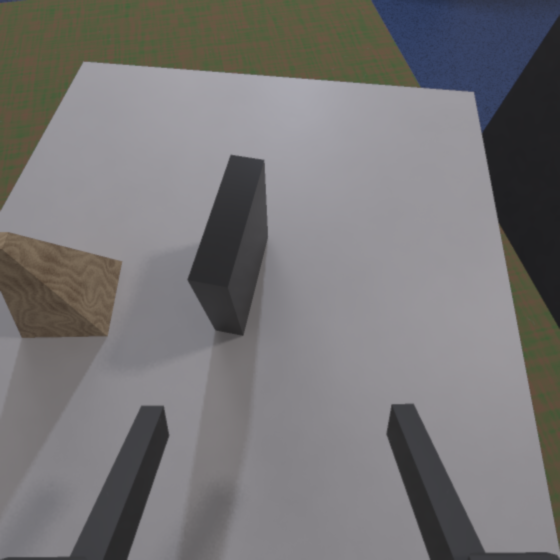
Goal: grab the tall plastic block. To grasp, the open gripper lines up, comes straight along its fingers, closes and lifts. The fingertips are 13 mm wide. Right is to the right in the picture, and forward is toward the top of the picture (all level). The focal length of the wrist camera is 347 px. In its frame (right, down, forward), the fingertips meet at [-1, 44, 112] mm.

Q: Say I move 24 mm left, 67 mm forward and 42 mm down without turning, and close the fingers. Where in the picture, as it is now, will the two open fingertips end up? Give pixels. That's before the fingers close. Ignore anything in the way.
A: [163, 282] and [301, 282]

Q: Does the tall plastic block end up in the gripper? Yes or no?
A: Yes
